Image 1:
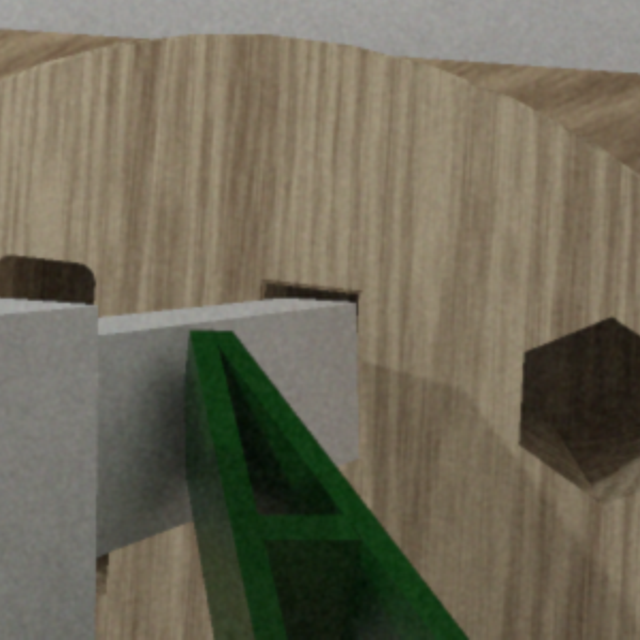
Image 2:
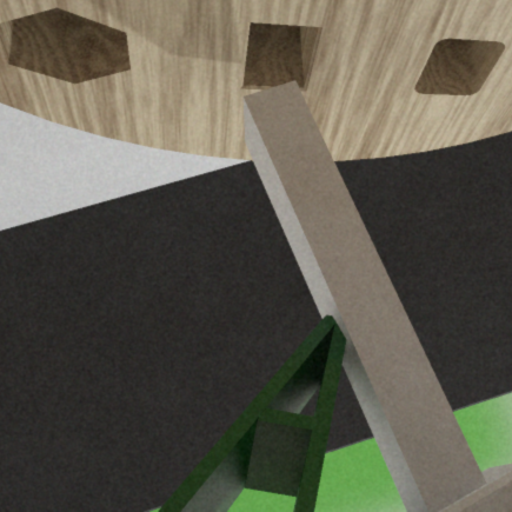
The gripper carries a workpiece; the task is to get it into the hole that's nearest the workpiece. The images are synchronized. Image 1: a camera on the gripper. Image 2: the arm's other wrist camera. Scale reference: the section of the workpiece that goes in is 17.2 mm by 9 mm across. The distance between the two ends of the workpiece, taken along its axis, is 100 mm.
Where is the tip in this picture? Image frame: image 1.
(319, 376)

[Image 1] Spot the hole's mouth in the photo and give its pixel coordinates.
(306, 369)

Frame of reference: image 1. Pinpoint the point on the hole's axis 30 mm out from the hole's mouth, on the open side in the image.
(290, 414)

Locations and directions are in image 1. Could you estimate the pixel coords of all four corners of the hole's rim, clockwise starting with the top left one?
(265, 283), (359, 294), (348, 457), (254, 442)

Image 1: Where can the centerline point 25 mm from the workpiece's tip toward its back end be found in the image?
(224, 398)

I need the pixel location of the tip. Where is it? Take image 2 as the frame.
(269, 112)

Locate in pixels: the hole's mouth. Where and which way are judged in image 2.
(279, 59)

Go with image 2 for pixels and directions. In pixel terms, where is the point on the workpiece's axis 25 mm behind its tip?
(326, 238)

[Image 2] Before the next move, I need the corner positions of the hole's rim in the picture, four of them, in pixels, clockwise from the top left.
(250, 24), (319, 28), (304, 89), (243, 87)

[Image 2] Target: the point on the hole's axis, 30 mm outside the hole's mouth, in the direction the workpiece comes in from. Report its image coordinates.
(287, 213)

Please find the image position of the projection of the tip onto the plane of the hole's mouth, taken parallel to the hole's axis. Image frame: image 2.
(267, 62)

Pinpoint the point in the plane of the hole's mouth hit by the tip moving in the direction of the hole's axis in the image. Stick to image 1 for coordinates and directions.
(323, 362)

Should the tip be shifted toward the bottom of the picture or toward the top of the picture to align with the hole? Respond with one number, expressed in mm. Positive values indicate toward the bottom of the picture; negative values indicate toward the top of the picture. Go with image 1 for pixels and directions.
0.9

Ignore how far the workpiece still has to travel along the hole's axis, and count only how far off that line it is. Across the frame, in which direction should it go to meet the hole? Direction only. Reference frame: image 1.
left

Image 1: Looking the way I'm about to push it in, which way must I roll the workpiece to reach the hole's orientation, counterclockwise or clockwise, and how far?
Clockwise, 5°.

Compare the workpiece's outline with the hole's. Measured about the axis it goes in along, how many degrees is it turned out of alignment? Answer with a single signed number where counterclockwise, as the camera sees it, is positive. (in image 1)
+5 degrees

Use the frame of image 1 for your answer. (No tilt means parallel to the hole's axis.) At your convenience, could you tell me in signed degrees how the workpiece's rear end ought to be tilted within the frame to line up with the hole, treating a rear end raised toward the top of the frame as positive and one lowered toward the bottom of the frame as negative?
-3°

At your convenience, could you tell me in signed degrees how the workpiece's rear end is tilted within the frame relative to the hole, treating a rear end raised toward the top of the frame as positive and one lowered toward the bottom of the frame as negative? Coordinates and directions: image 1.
+3°

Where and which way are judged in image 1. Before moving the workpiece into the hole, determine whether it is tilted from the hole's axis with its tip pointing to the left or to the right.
Right

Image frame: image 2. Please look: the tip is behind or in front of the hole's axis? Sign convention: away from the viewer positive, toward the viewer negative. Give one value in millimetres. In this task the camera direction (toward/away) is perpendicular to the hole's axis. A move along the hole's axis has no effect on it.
0.8

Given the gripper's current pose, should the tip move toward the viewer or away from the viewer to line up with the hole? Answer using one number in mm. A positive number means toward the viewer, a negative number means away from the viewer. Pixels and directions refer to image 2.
0.8
